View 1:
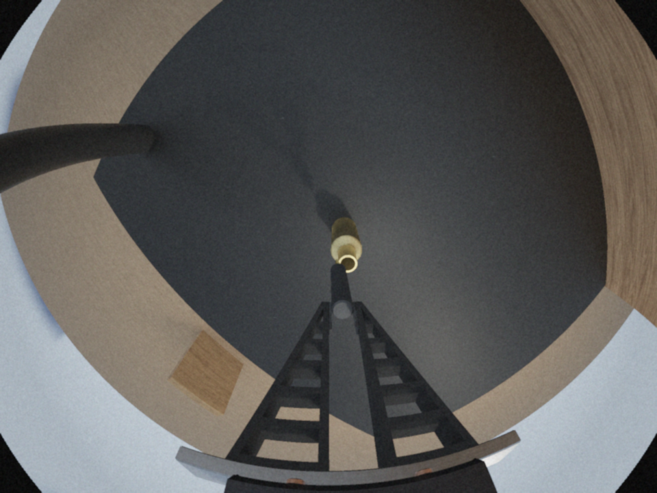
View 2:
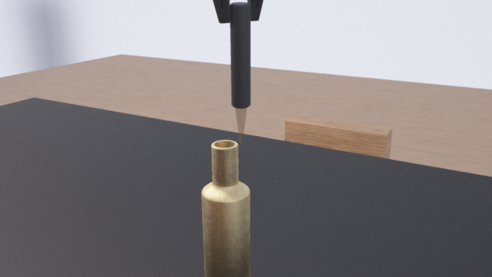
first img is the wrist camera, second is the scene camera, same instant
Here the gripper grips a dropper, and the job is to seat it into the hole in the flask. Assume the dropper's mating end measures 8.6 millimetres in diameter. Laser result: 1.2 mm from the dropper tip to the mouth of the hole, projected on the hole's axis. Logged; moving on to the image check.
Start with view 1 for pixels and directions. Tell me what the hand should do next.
Tilt the dropper's tail end 2.4° left and 5.2° away from the camera, pivoting on its tip. Move the dropper 11 mm right and 6 mm away from the camera. Then guide it straight in.
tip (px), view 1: (337, 259)
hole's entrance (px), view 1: (347, 263)
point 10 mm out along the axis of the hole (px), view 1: (348, 268)
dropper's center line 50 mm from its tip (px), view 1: (339, 279)
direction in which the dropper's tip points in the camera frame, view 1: [0.00, -0.26, 0.96]
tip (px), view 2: (241, 142)
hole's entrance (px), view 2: (224, 144)
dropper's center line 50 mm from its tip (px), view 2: (240, 76)
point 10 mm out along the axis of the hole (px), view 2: (224, 131)
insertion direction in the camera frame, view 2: [0.00, 0.94, 0.33]
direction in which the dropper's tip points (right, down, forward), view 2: [0.00, 0.91, 0.42]
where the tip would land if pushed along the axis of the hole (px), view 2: (241, 144)
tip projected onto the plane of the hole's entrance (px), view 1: (337, 259)
